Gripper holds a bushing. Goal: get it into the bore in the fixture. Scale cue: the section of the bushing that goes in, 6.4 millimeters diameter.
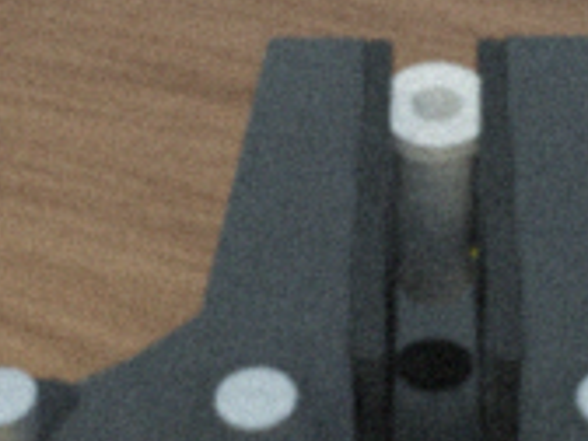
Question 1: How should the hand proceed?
Tilt the bushing's upper end 12° away from the camera, pivoting on its lower end. Shift the bushing 2.0 mm toward the camera. Then guide it straight in.
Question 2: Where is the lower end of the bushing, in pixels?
(434, 276)
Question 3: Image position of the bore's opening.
(434, 364)
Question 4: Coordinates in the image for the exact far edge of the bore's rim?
(434, 337)
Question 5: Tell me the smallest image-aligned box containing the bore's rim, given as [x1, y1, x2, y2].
[393, 337, 474, 392]
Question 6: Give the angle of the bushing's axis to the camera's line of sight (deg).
39
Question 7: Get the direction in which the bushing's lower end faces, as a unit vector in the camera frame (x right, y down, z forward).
[0.02, 0.69, 0.73]
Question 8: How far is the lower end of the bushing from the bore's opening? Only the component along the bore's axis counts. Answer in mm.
8.3 mm
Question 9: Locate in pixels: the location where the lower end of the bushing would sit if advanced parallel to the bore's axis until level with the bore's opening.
(435, 349)
